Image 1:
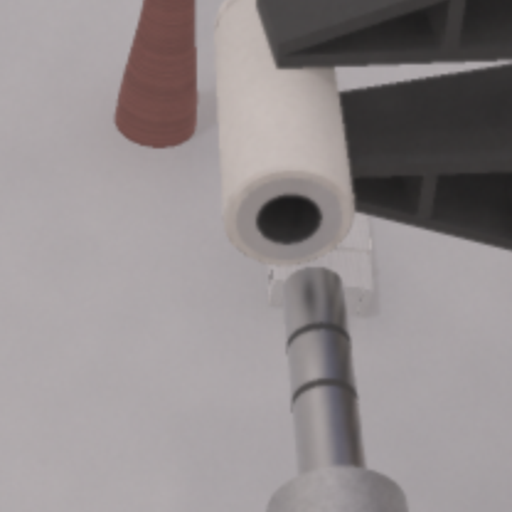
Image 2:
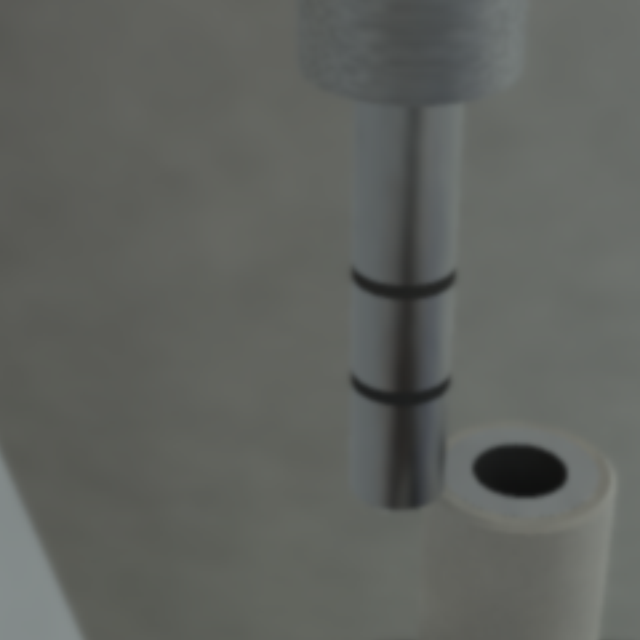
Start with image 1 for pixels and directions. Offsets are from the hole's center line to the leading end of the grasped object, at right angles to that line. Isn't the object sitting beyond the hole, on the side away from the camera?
Yes
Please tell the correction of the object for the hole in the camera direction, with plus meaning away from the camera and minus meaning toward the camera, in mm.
-9 mm
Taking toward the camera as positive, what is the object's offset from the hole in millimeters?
-9 mm
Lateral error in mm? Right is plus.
2 mm
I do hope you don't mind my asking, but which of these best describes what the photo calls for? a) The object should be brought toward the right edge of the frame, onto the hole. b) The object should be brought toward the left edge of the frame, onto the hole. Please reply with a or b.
b
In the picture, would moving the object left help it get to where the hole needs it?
Yes
